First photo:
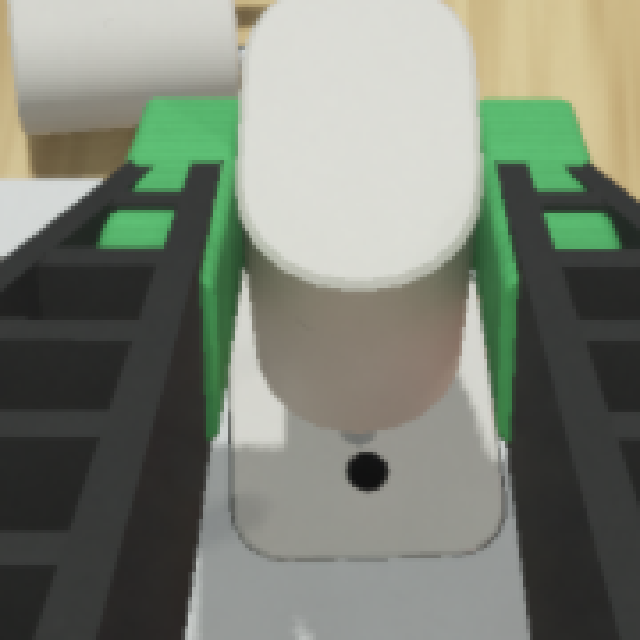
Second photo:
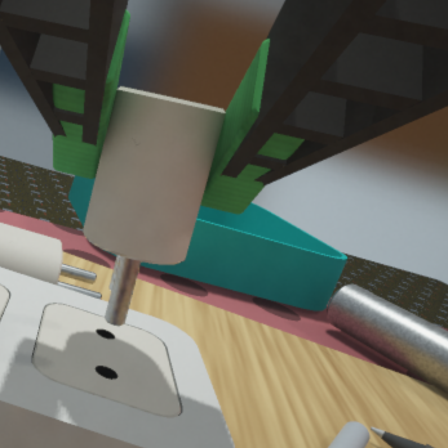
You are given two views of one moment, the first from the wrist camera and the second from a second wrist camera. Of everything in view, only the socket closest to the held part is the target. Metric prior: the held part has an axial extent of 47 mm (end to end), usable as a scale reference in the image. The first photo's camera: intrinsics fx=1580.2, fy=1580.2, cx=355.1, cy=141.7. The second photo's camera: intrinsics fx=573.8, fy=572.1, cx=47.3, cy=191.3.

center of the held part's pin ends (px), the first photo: (358, 351)
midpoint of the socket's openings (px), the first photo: (361, 396)
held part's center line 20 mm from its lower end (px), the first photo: (358, 266)
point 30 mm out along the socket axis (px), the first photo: (386, 274)
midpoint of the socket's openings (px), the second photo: (105, 351)
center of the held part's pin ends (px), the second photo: (115, 305)
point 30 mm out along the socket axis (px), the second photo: (149, 229)
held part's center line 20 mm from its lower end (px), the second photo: (137, 221)
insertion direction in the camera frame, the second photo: [-0.29, 0.93, 0.20]
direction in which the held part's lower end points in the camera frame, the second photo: [-0.21, 0.96, 0.20]
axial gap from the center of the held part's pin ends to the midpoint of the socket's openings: 11.0 mm
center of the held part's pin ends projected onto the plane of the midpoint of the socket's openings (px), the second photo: (100, 348)
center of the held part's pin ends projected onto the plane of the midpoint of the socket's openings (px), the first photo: (351, 392)
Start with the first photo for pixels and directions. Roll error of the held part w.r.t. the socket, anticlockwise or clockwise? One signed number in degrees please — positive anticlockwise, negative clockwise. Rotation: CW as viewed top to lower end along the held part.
-4
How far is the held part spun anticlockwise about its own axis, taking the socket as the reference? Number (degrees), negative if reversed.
-4
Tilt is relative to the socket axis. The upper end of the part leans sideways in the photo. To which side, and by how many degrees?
Left, 5°
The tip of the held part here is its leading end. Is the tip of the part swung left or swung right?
It's swung right.
